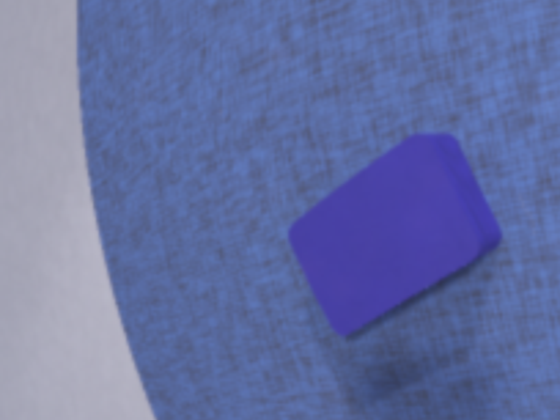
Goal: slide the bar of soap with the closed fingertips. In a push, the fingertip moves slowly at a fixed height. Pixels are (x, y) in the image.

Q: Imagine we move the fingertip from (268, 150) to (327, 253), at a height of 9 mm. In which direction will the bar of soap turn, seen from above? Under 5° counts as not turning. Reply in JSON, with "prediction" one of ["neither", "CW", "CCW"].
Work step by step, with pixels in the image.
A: In the image, it goes mostly down.
The center of mass is at (389, 235).
The push's line passes left of the center of mass.
Pushing down, left of the center of mass, turns it counterclockwise.
Answer: {"prediction": "CCW"}
